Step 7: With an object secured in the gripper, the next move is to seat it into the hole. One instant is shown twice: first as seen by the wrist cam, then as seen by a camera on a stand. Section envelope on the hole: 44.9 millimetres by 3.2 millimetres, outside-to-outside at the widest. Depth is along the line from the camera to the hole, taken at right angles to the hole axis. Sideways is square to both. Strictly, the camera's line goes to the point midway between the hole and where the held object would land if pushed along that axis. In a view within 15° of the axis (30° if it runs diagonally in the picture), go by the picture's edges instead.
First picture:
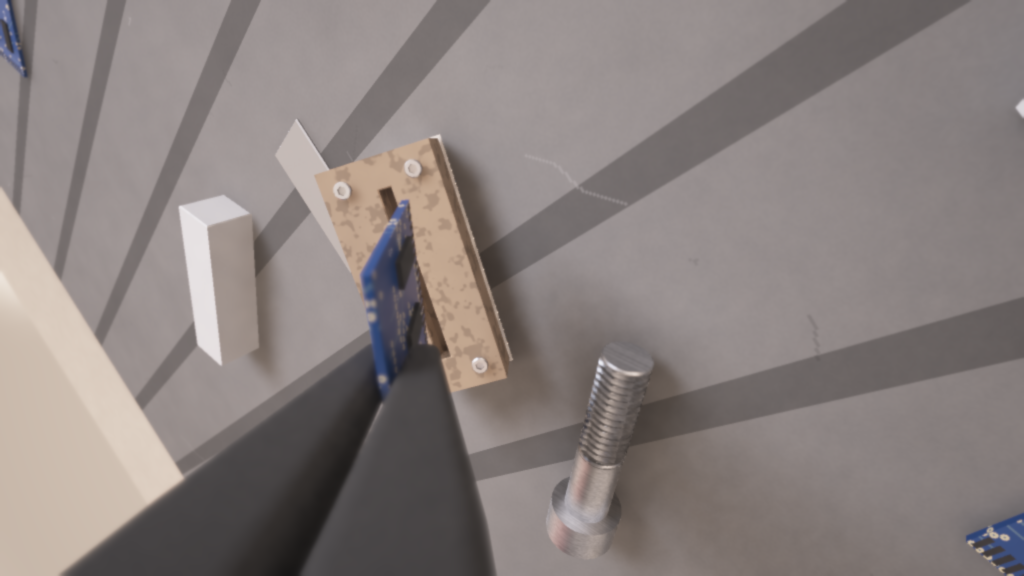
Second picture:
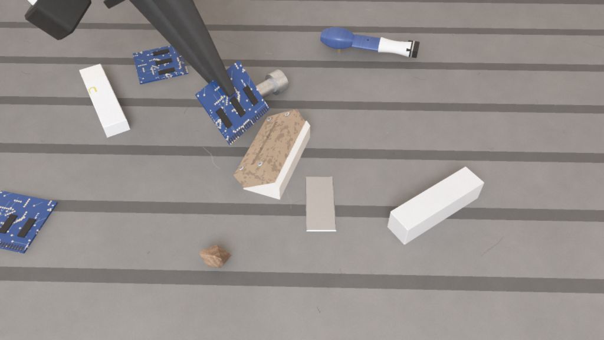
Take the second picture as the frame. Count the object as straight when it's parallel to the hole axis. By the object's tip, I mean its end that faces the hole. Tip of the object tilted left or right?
Left

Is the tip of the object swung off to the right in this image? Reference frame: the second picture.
No.

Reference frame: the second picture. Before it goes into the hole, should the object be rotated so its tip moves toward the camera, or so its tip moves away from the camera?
It should be rotated so its tip moves away from the camera.

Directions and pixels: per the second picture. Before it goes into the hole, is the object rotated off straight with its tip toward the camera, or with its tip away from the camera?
It's rotated with its tip toward the camera.

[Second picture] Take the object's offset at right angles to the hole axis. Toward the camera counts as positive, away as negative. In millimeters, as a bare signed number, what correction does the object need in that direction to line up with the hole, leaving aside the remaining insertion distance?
3.5

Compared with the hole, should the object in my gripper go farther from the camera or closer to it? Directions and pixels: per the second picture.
It should go closer to the camera.

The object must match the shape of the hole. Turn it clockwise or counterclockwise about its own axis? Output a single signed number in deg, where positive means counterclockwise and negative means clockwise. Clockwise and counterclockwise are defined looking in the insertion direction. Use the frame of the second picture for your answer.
+13.8

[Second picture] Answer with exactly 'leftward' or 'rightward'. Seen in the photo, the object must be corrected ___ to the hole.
rightward

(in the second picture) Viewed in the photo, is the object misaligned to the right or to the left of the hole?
Left

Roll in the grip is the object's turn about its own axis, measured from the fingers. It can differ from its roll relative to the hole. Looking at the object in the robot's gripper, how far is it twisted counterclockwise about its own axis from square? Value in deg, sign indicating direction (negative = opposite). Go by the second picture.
+3.4

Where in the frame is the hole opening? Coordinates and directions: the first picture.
[416, 277]

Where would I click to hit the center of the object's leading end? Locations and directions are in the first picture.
[418, 295]

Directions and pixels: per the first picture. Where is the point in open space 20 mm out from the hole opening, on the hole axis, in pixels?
[396, 299]

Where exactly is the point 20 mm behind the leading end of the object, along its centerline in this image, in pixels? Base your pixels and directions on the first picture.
[406, 338]

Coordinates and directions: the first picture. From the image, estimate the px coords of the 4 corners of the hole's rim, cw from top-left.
[378, 190], [391, 186], [451, 357], [439, 360]

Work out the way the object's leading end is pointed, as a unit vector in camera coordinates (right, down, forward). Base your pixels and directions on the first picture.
[-0.04, -0.39, 0.92]

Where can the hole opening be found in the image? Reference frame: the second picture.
[264, 142]

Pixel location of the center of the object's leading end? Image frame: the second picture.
[250, 126]

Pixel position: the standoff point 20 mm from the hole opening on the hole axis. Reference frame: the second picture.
[248, 121]

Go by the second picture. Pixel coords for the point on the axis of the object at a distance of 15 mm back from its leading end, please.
[238, 109]

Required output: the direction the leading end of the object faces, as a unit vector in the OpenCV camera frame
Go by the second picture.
[0.50, 0.78, 0.38]

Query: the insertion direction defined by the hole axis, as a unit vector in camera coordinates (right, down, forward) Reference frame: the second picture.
[0.53, 0.68, 0.51]

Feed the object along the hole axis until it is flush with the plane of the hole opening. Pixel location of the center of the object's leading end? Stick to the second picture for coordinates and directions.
[262, 141]

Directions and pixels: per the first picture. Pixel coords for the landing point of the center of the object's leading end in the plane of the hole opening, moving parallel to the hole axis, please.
[430, 279]
